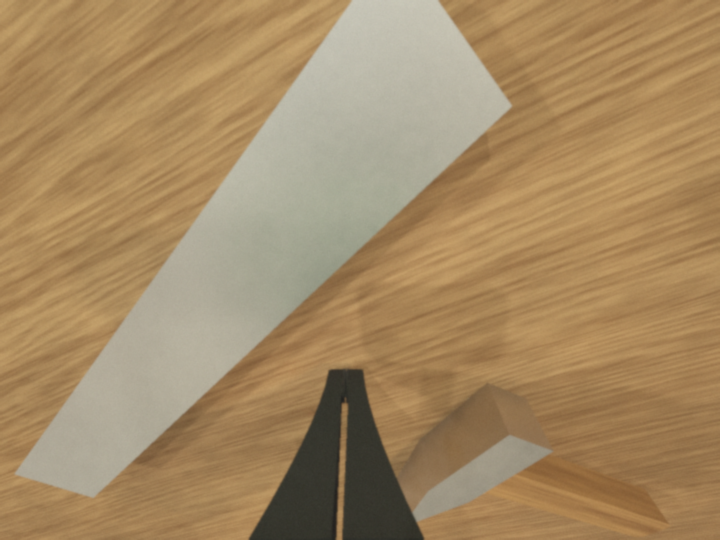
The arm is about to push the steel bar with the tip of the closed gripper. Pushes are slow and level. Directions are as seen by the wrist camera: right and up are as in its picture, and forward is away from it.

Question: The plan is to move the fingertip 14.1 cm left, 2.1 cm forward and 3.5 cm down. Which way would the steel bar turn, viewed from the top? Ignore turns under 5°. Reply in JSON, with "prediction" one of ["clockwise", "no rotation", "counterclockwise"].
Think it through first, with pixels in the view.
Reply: The push goes from [346, 372] to [79, 425].
In the view, it goes mostly left.
The center of mass is at [180, 341]. Projected to the push's height, it's at [183, 337].
The push's line passes below the center of mass.
Pushing left, below the center of mass, turns it clockwise.
Answer: {"prediction": "clockwise"}

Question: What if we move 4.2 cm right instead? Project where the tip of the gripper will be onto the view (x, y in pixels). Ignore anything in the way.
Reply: [439, 372]
